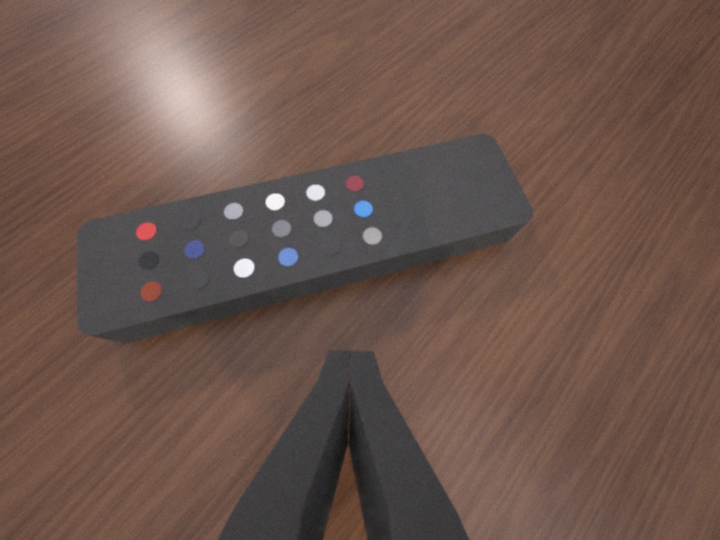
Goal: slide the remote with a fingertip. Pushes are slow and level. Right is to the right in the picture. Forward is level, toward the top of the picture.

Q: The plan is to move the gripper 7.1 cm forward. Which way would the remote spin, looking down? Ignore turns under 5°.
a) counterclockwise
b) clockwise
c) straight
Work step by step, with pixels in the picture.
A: The push goes from (350, 380) to (352, 198).
In the picture, it goes mostly up.
The center of mass is at (315, 231). Projected to the push's height, it's at (313, 226).
The push's line passes right of the center of mass.
Pushing up, right of the center of mass, turns it counterclockwise.
Answer: a

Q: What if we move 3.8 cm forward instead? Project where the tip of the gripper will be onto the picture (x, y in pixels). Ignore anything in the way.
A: (351, 272)
